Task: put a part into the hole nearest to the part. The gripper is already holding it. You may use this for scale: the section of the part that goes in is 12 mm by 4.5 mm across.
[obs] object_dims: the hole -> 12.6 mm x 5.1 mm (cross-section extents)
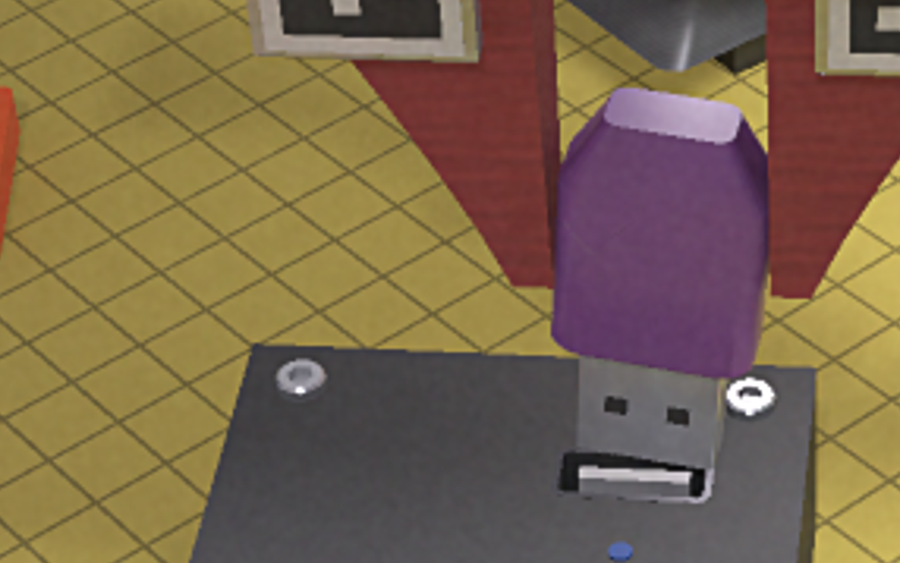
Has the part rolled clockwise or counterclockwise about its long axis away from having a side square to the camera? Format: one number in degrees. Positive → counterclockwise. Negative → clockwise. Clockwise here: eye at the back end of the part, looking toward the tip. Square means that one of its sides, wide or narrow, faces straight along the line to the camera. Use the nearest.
-9
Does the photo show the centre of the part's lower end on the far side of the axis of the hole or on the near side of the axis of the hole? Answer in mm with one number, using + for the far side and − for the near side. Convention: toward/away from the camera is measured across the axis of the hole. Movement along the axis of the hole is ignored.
-0.5
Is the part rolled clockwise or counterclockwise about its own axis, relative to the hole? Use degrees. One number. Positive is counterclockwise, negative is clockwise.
-6
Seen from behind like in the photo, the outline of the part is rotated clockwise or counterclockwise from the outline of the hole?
clockwise
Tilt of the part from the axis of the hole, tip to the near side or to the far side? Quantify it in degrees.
1 deg to the far side
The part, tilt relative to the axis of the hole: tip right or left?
Left
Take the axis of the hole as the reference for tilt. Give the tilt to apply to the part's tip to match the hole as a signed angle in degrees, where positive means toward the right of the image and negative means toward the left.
+5°
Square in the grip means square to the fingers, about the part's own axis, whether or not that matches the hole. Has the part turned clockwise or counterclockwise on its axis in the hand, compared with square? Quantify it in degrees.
6 deg clockwise
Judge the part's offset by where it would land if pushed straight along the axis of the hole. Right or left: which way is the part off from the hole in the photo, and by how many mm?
Right, 1.5 mm
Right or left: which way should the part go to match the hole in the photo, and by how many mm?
Left, 1.5 mm
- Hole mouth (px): (632, 475)
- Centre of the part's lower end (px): (648, 443)
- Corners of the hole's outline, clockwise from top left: (564, 452), (708, 458), (703, 498), (556, 491)
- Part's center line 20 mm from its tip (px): (662, 261)
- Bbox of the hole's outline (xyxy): [556, 452, 708, 498]
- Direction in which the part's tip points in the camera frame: [-0.04, 0.71, 0.71]
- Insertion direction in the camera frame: [0.05, 0.72, 0.70]
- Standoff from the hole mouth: 4.0 mm
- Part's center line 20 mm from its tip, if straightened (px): (640, 259)
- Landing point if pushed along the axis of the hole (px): (650, 477)
